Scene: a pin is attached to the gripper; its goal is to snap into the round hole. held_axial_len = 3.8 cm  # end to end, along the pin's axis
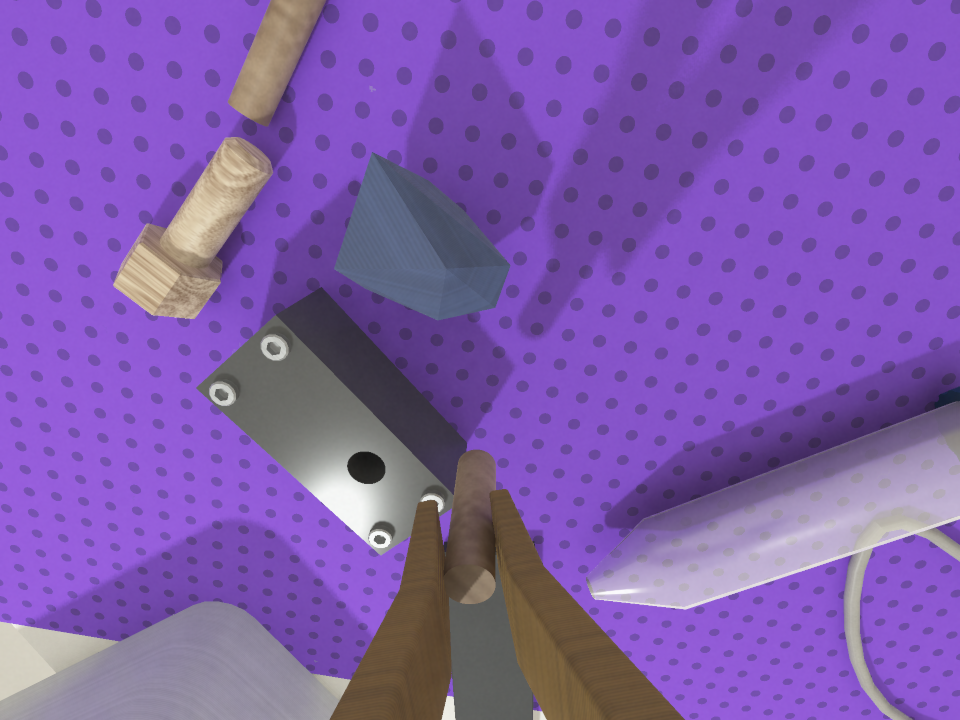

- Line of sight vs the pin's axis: 34.9°
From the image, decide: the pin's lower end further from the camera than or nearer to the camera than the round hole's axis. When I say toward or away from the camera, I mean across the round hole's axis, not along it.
Nearer
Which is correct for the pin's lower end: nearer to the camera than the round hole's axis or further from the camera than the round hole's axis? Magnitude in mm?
Nearer, 9.7 mm
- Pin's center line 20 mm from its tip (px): (473, 518)
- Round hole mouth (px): (366, 467)
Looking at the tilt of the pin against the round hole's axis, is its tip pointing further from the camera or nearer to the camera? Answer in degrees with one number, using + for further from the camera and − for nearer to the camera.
-1.1
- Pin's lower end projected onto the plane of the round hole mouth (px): (477, 463)
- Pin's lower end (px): (476, 465)
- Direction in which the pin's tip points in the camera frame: [0.04, -0.38, 0.93]
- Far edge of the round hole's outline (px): (363, 483)
